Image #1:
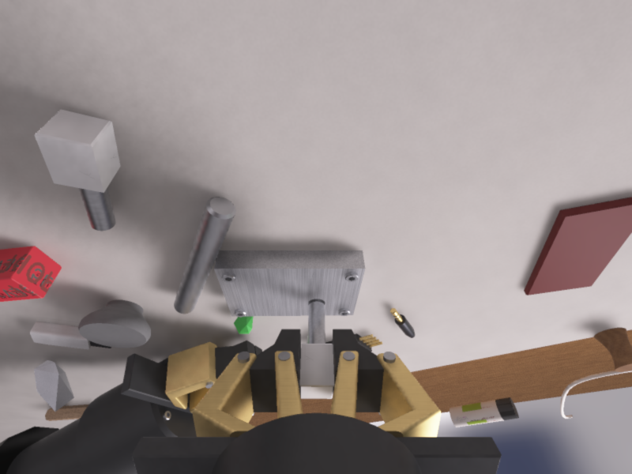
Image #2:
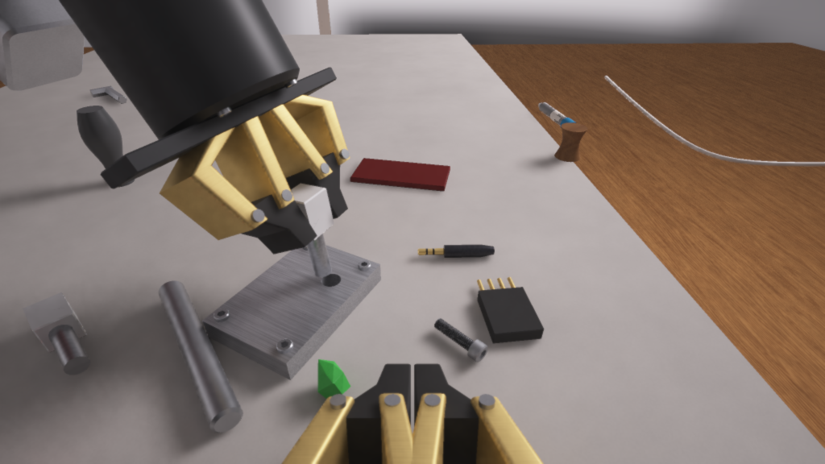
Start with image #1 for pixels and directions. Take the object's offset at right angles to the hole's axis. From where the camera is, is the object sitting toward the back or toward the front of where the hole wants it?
front
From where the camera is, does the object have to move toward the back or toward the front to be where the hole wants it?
back
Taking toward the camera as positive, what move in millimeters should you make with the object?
-4 mm
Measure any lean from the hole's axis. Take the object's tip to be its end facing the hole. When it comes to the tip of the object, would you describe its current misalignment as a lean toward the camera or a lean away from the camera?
Away
